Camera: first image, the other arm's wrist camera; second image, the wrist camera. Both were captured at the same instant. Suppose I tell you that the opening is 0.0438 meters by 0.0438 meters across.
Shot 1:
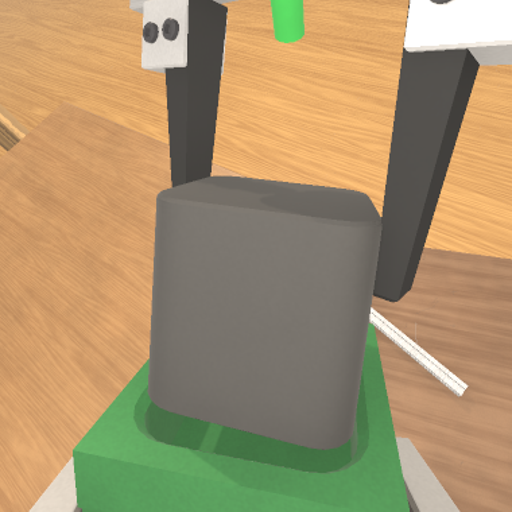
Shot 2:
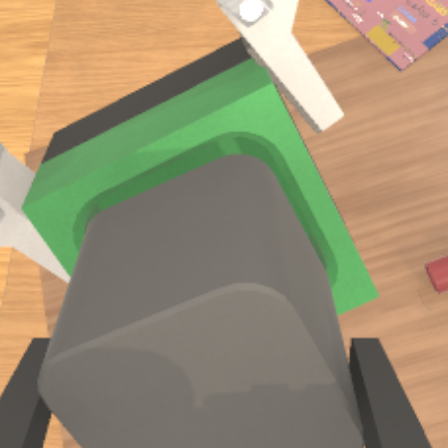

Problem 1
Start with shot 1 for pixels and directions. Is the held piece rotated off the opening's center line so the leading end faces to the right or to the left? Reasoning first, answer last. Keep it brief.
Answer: Leading end at (260, 363)
30 mm back along its center line: (272, 242)
If it were straight, that would be at (260, 242)
The difference has a component of 11.6 px to the right
At about 4.42 px/mm, that's 11.6 / 4.42 = 2.6 mm
Its back end leans asin(2.6 / 30) = 5° that way, so its leading end points to the left
=> left

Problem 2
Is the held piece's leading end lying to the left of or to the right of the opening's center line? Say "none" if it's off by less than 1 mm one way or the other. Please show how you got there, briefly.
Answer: Leading end at (260, 363), opening at (260, 371)
Gap along the axis ≈ 2.1 mm
Pushed straight in, it lands at (260, 371)
Its miss has a component of 0.0 px to the left
Scale that way ≈ 4.18 px/mm
Offset = 0.0 / 4.18 = 0.0 mm
=> none

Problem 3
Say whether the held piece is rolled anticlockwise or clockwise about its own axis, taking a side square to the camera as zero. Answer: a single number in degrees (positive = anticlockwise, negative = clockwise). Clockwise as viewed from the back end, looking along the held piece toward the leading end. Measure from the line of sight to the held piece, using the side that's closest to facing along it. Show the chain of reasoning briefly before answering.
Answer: Across its leading end, its midline runs from (180, 346) to (347, 382)
Square to the camera, that would run from (176, 353) to (346, 374)
So it's rolled about 8° clockwise
=> -8

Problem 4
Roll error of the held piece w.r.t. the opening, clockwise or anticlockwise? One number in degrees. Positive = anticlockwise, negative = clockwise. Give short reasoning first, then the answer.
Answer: Across its leading end, its midline runs from (180, 346) to (347, 382)
Matched to the opening, that would run from (180, 346) to (347, 382)
So it's rolled about 0°
=> 0

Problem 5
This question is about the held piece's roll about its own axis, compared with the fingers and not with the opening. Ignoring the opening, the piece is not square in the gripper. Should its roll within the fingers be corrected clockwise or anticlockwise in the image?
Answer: Clockwise

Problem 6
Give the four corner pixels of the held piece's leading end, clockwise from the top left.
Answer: (208, 309), (345, 335), (351, 458), (137, 403)

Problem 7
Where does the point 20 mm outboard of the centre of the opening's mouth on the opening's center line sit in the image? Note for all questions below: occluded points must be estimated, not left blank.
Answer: (260, 292)

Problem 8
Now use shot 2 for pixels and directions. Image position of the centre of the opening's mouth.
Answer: (209, 254)

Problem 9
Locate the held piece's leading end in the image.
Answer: (209, 259)

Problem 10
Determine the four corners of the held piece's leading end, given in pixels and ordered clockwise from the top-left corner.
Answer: (76, 223), (254, 143), (335, 294), (170, 358)

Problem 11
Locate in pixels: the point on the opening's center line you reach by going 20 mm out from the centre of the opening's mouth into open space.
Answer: (214, 312)

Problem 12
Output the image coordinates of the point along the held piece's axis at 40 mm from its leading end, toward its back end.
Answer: (205, 411)

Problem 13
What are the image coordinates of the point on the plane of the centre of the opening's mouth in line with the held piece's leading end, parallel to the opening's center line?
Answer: (208, 254)
